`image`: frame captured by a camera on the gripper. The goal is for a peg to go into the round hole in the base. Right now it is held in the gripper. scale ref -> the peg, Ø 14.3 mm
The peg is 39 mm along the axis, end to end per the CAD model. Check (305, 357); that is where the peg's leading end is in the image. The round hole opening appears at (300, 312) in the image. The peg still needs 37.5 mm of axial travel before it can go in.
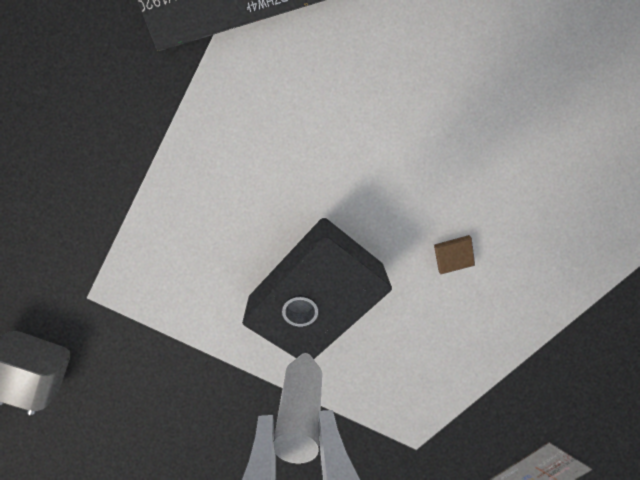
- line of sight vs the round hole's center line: 37 degrees
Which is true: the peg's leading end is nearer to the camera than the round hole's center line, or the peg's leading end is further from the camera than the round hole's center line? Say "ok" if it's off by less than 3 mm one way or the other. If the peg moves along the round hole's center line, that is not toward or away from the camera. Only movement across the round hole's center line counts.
nearer
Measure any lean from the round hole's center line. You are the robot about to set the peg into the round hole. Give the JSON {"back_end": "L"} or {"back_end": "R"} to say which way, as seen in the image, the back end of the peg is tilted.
{"back_end": "L"}
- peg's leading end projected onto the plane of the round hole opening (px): (305, 302)
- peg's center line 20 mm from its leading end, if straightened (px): (305, 398)
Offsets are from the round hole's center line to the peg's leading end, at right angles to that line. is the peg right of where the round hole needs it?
yes
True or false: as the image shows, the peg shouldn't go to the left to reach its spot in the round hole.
False
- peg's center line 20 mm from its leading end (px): (301, 397)
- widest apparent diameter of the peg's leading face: 11 px
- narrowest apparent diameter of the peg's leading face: 8 px
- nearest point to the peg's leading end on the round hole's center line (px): (298, 367)
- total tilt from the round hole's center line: 5 degrees
